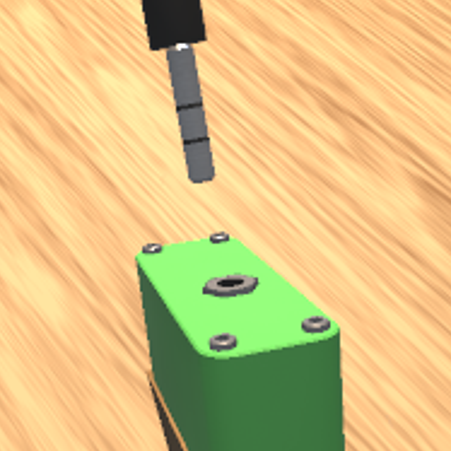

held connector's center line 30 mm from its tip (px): (178, 45)
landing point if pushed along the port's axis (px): (213, 281)
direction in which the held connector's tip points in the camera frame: [0.17, 0.92, 0.35]
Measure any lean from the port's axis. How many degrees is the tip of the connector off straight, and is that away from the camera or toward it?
5.6°, toward the camera
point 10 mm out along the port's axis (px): (226, 242)
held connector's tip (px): (203, 181)
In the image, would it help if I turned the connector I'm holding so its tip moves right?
No
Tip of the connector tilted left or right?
Right
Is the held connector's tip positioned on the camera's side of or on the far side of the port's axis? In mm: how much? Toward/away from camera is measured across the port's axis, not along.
far side, 2.3 mm
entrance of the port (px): (230, 282)
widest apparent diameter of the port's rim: 28 px
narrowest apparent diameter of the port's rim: 8 px
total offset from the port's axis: 4.7 mm
